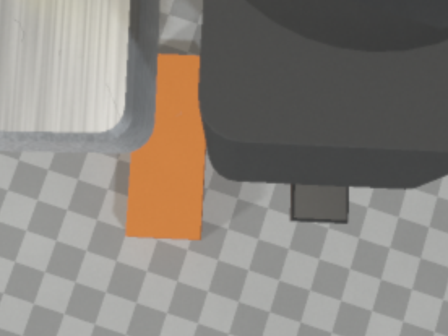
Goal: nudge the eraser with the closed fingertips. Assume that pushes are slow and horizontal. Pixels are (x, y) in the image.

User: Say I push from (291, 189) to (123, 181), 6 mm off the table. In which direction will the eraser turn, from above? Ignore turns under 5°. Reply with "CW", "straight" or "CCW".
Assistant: CW
